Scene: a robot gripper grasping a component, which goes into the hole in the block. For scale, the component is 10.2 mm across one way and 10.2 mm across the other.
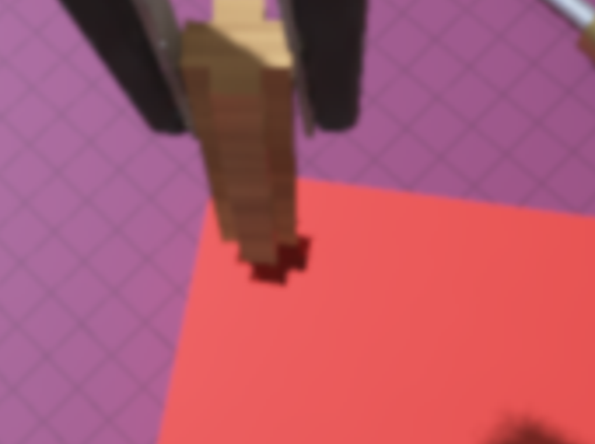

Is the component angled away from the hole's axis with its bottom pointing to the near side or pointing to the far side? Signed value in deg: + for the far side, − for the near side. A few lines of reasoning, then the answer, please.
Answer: If it were straight, the component would be seen about 21° from end-on
It's seen about 19° from end-on
Its back end leans 21 - 19 = 2° to the near side, so its bottom points to the far side
Answer: 2
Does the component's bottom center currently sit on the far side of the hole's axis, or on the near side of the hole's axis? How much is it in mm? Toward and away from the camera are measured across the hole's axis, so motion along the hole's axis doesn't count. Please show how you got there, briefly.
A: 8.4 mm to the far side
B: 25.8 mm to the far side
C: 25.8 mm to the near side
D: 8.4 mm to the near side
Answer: Bottom at [259, 226], hole at [274, 249]
Gap along the axis ≈ 34.5 mm
Pushed straight in, it lands at [285, 298]
Its miss has a component of 48.9 px to the near side
Scale that way ≈ 5.82 px/mm
Offset = 48.9 / 5.82 = 8.4 mm
Answer: D
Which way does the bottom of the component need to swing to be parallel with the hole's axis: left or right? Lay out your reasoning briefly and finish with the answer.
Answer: Bottom at [259, 226]
50 mm back along its center line: [238, 55]
If it were straight, that would be at [198, 51]
The difference has a component of 36.7 px right
At about 10.48 px/mm, that's 36.7 / 10.48 = 3.5 mm
Its back end leans asin(3.5 / 50) = 4° that way, so its bottom points left
Answer: right
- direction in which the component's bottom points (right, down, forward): [0.04, 0.27, 0.96]
